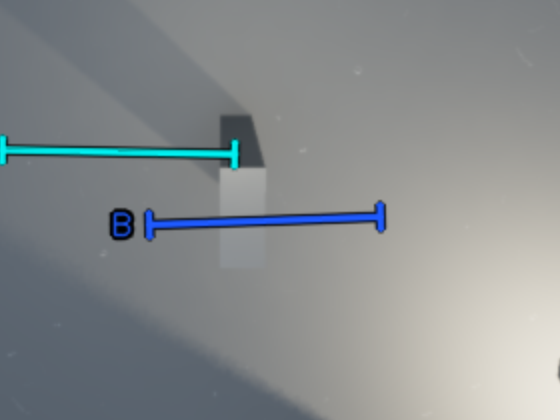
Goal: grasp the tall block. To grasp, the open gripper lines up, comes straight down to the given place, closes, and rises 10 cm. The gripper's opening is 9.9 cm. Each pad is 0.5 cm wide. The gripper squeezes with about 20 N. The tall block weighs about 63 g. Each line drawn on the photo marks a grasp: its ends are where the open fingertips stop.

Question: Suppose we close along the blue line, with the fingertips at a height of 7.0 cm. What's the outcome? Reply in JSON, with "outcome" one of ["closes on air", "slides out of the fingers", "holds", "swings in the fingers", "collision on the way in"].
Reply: {"outcome": "holds"}
